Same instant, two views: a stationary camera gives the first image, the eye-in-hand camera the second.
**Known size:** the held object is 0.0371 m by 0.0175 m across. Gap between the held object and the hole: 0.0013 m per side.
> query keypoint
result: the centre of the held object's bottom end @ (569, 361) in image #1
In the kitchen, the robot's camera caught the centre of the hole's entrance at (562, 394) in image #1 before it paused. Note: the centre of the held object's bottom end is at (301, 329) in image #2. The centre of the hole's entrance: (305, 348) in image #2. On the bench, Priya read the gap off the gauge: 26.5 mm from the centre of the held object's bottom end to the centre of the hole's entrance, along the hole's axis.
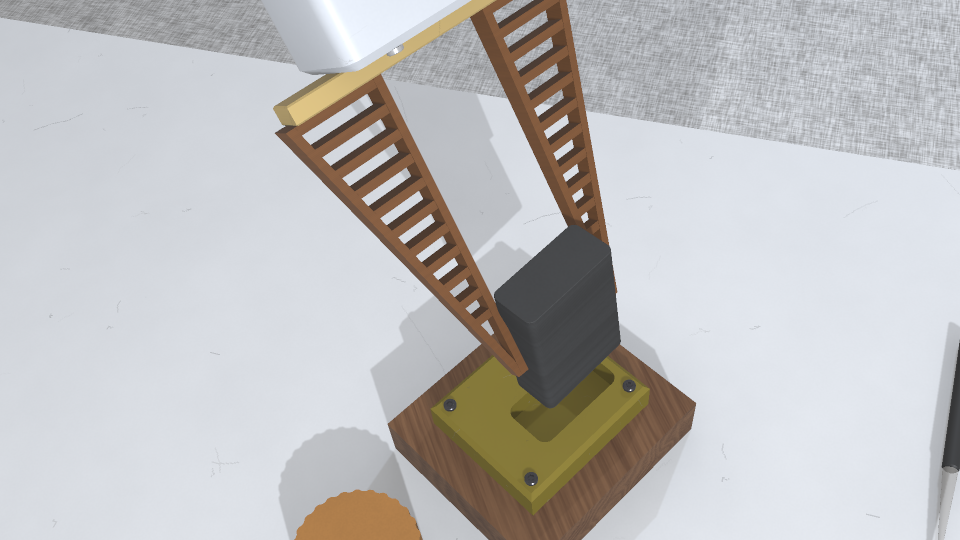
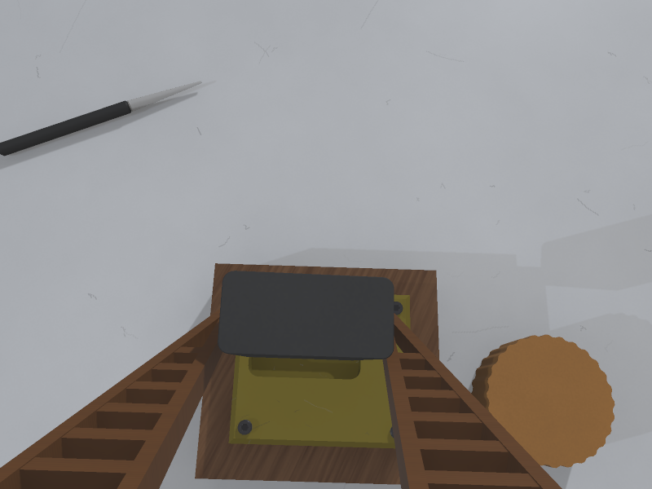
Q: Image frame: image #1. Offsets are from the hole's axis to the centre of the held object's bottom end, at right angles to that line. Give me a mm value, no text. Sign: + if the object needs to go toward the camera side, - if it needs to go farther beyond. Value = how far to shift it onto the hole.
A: -1.8

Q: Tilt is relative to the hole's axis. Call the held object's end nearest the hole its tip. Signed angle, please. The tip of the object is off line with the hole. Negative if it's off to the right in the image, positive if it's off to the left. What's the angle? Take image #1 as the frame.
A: -5°

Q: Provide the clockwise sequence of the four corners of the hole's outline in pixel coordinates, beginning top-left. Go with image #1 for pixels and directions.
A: (506, 411), (579, 346), (618, 377), (545, 446)

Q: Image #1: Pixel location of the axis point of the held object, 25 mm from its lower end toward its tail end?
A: (562, 321)

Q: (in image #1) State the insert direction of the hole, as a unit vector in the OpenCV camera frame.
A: [0.08, 0.60, 0.80]

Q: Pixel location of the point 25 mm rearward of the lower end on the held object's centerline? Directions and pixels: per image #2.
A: (304, 323)

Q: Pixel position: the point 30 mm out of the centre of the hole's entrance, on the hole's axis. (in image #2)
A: (302, 339)

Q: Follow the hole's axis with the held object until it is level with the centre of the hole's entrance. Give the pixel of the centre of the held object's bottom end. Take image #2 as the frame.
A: (303, 339)

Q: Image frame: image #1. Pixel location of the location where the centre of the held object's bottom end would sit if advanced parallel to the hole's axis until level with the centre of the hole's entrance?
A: (570, 398)

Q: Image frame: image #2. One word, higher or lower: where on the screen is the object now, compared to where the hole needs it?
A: higher

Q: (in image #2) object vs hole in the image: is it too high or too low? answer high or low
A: high
